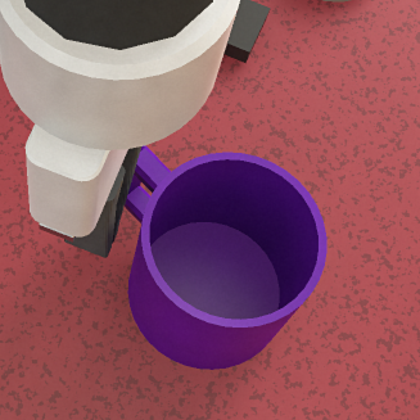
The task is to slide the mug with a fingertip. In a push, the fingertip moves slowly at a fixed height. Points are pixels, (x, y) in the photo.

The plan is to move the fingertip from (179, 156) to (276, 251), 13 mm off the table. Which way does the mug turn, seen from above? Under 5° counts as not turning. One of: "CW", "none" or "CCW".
CW
